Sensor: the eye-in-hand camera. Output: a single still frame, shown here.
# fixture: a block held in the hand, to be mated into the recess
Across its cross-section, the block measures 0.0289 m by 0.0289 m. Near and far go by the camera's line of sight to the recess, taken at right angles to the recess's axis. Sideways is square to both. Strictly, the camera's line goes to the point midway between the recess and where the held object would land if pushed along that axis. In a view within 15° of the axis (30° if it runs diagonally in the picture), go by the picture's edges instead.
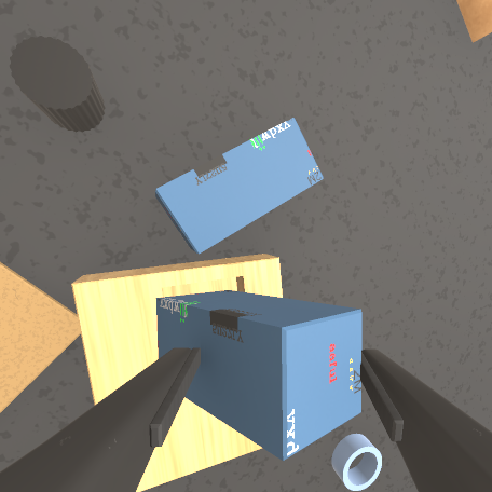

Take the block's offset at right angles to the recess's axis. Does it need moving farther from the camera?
Yes.

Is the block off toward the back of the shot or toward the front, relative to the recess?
Toward the front

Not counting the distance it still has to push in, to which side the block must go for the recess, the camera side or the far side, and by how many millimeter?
To the far side, 3 mm.

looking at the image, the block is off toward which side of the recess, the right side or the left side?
the left side

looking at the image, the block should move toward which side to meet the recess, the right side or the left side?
the right side

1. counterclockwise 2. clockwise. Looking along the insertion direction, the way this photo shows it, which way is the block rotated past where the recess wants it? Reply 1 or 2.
2

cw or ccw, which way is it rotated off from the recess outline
cw

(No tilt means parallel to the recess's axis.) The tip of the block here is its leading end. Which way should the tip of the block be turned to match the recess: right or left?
Right

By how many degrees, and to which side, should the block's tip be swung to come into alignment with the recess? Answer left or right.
22 degrees, right

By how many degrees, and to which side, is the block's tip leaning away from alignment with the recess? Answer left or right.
22 degrees, left
